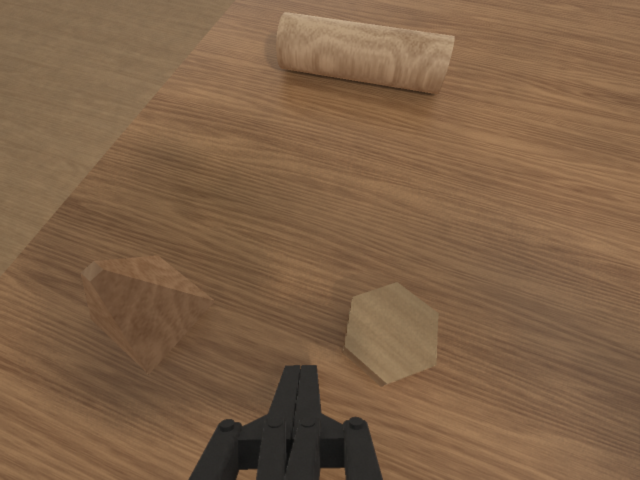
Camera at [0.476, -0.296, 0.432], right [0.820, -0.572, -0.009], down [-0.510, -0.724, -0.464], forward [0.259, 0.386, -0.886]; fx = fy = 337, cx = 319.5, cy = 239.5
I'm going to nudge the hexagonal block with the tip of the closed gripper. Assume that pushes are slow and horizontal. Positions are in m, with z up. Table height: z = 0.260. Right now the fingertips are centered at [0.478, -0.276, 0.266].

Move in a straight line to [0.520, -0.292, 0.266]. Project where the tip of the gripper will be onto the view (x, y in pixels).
[394, 348]

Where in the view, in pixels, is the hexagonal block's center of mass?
[389, 333]

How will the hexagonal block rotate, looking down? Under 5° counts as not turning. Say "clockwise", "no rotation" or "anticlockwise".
anticlockwise

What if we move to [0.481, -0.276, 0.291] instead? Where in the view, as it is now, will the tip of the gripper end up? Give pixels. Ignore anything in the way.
[304, 363]

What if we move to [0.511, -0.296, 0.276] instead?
[388, 364]

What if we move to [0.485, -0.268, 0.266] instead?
[304, 350]
